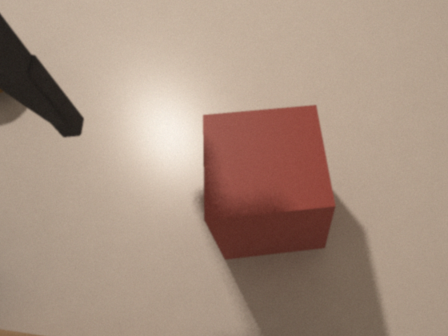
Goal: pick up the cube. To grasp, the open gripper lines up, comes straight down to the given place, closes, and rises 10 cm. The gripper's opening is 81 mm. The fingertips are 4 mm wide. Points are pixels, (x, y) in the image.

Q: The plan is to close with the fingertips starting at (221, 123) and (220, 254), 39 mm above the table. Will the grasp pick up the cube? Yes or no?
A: Yes
